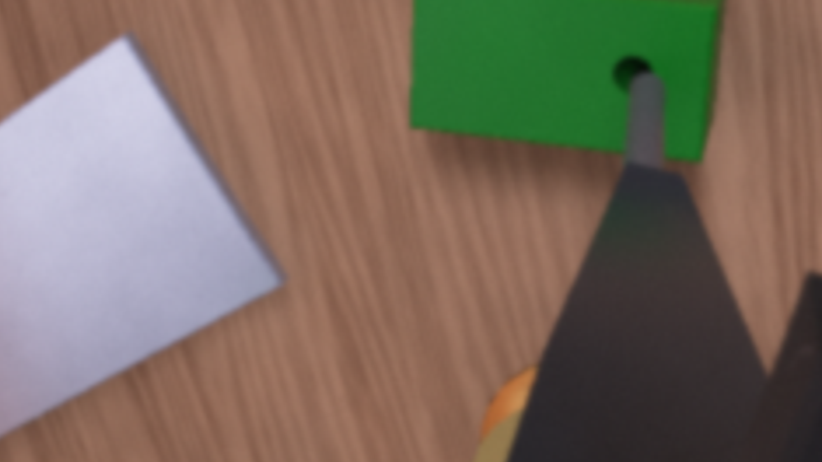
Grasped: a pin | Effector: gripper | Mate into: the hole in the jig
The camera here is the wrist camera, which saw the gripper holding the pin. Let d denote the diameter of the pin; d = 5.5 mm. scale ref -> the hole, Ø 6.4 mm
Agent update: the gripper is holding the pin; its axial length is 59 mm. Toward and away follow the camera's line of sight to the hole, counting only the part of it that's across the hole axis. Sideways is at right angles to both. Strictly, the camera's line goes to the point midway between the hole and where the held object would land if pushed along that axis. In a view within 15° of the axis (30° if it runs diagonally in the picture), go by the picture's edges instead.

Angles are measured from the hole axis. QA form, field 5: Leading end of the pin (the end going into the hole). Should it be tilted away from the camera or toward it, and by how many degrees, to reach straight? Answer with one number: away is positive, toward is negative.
3°
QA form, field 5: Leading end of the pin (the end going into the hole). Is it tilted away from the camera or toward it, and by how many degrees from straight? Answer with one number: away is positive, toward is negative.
-3°
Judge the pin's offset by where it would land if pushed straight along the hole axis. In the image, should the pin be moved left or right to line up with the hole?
Left
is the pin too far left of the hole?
no
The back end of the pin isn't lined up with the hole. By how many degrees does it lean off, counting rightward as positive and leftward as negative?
+8°
